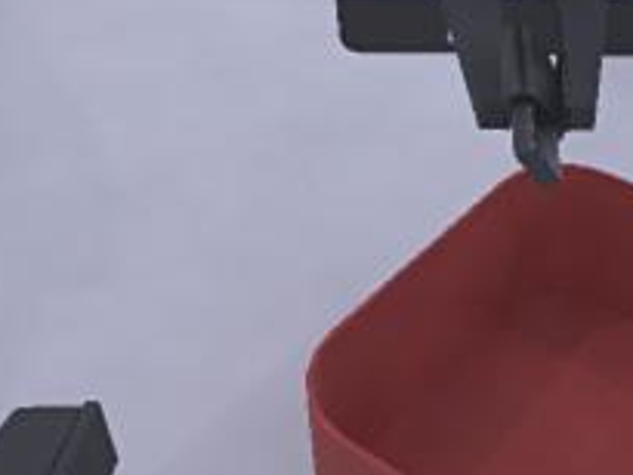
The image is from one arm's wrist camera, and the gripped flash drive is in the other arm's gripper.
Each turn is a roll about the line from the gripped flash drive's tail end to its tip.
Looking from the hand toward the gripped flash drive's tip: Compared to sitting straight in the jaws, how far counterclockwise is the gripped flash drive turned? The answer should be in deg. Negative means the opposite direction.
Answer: -30
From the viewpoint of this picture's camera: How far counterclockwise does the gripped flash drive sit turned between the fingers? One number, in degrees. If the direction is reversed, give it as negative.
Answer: 30
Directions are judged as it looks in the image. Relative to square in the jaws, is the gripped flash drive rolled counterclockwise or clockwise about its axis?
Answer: counterclockwise
